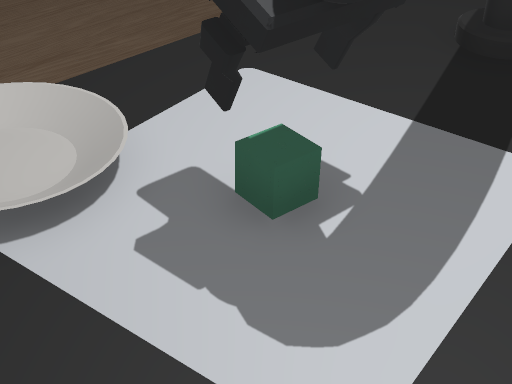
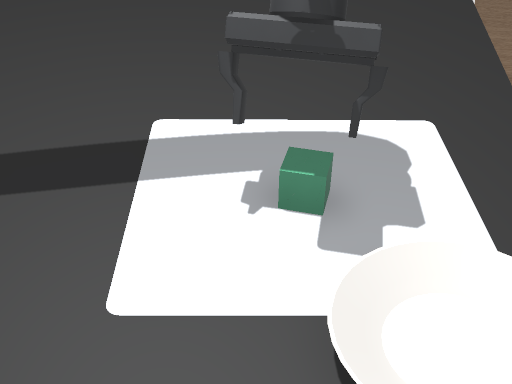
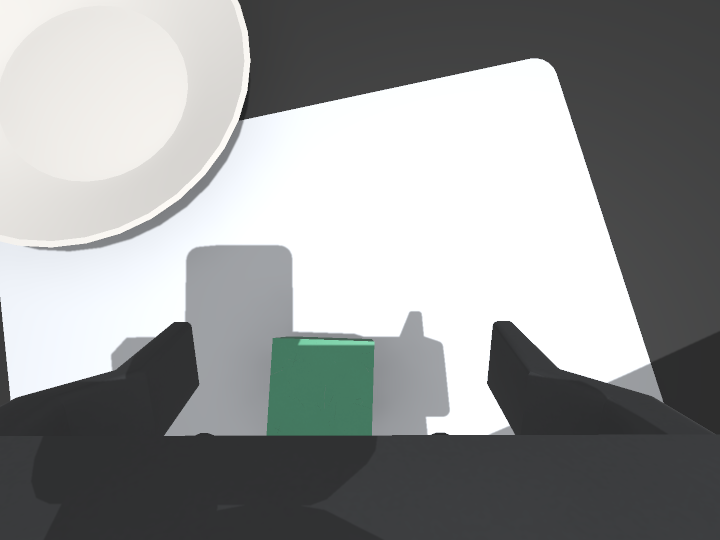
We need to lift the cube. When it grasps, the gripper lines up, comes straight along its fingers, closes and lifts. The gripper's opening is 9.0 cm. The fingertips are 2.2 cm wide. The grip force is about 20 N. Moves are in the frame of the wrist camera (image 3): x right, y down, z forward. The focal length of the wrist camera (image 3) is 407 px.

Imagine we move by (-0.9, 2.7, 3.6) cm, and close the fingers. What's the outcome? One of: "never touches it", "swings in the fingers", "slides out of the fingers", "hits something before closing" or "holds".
holds

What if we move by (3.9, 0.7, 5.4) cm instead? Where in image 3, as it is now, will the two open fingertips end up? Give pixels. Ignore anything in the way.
(334, 344) and (540, 344)

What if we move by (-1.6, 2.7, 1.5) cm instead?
(167, 424) and (430, 424)

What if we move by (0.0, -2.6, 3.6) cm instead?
(232, 269) and (460, 269)

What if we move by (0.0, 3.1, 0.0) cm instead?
(195, 458) and (489, 457)
